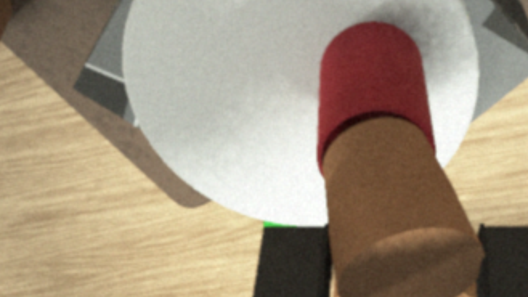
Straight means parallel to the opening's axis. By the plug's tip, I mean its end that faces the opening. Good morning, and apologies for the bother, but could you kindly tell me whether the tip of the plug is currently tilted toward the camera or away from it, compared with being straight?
Toward

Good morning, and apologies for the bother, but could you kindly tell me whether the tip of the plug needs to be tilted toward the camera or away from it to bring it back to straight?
Away

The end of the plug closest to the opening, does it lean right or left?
It leans left.

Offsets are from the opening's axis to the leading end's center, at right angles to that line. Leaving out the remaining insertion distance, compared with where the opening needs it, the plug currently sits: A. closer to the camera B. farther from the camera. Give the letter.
A

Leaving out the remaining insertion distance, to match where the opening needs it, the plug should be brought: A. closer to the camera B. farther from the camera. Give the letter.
B

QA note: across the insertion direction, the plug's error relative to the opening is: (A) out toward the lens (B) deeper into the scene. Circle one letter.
A
